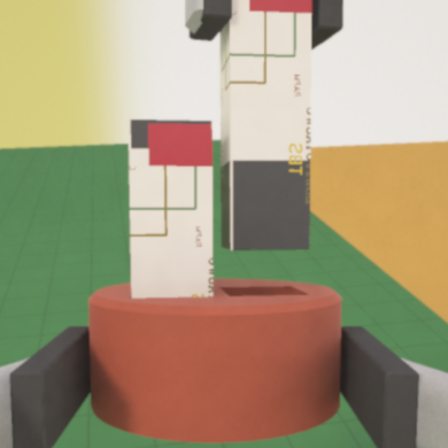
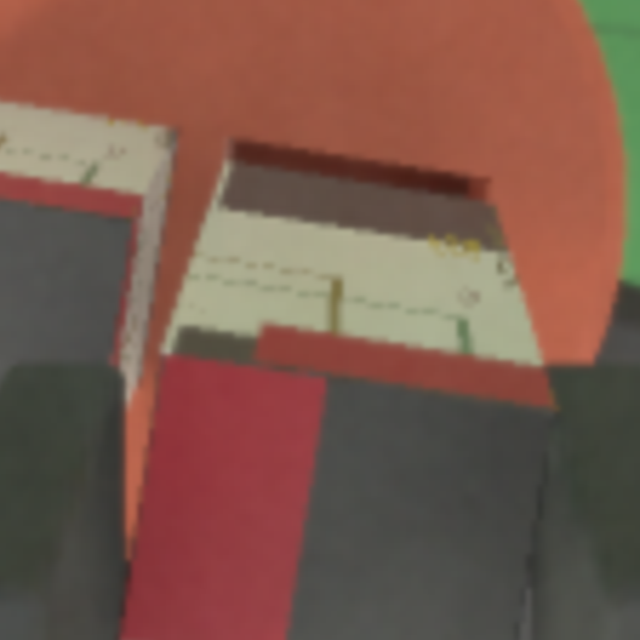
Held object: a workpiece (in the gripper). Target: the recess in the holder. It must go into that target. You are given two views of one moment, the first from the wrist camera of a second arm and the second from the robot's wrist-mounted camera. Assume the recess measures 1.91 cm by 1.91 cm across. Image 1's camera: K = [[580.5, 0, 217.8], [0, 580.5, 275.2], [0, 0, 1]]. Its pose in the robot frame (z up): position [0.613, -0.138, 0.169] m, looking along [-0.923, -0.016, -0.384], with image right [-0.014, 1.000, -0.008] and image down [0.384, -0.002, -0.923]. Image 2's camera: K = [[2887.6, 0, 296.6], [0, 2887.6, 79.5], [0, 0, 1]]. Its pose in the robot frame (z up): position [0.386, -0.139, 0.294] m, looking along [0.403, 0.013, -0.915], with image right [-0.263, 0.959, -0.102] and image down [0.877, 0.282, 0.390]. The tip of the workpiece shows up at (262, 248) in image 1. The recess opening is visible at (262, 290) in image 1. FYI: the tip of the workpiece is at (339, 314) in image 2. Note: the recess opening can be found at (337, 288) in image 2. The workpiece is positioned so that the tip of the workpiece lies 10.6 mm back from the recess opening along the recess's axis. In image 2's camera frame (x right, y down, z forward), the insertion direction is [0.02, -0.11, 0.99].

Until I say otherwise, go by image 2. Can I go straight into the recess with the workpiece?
Yes. It's lined up and straight, so slide it straight in.
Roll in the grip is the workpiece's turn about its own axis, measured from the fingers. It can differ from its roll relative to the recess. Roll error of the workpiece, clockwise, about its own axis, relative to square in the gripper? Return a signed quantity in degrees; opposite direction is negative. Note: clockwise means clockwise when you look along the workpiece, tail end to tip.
9
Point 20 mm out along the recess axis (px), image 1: (262, 209)
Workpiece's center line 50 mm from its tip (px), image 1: (263, 38)
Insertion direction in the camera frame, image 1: [0.00, 1.00, 0.09]
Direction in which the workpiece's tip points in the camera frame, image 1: [0.01, 1.00, 0.09]
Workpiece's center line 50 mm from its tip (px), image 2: (331, 502)
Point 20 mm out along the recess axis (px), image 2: (336, 343)
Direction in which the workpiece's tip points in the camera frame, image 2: [0.02, -0.11, 0.99]
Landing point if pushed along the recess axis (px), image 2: (339, 286)
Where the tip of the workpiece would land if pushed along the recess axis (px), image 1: (262, 290)
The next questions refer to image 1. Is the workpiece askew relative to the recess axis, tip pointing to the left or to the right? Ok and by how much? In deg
0°
